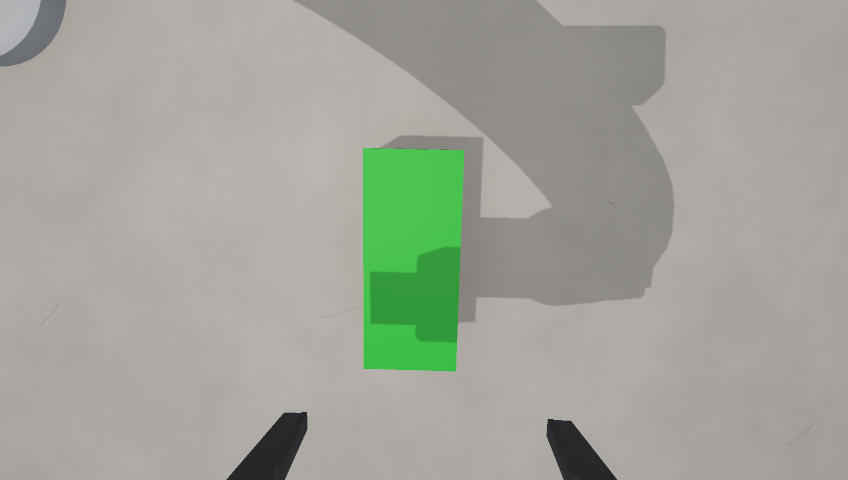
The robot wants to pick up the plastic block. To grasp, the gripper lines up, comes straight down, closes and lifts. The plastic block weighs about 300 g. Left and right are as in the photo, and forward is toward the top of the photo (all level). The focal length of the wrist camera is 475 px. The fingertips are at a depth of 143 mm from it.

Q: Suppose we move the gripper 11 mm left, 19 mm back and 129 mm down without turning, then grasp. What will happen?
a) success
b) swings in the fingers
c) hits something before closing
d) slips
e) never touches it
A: a

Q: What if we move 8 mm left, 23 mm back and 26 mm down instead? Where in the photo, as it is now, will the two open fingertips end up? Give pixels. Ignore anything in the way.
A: (307, 436) and (504, 442)

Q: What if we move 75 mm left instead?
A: (64, 417) and (299, 424)
